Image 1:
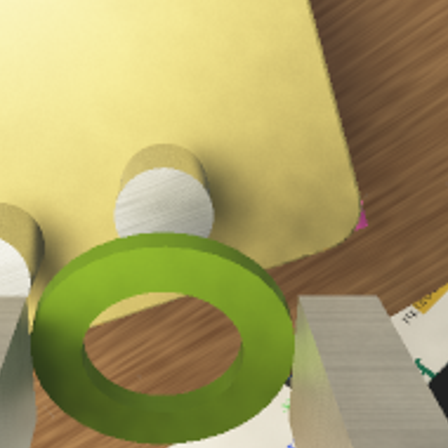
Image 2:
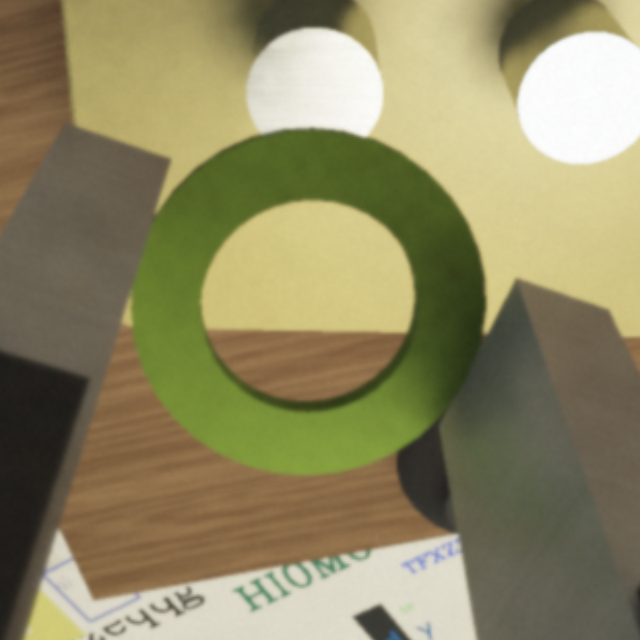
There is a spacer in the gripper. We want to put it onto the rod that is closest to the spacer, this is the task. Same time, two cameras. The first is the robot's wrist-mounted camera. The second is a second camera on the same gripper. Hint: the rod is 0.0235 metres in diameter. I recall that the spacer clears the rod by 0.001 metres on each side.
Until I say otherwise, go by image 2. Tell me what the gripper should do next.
Tilt the spacer's tail end 5° to the left and 15° away from the viewer, pivoting on its leading end. Then push it straight on.
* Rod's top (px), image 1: (163,217)
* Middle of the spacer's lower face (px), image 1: (162,339)
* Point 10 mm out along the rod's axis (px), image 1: (163,229)
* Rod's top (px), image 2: (314,95)
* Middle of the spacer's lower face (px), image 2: (308,300)
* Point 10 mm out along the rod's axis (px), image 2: (313,116)
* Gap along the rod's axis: 69.4 mm
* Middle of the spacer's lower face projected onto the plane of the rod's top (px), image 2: (313,97)
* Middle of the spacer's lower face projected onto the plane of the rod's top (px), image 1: (163,215)
